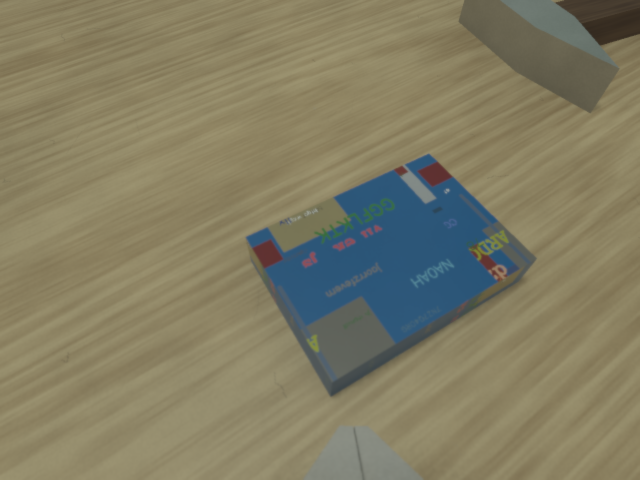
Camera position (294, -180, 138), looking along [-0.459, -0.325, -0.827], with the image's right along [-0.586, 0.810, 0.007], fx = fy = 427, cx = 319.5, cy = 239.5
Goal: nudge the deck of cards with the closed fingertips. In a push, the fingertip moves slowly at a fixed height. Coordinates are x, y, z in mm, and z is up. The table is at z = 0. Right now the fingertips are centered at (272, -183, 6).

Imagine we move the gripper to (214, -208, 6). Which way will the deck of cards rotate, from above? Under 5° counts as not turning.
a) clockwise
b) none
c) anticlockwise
a

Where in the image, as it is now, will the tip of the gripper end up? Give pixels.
(383, 260)
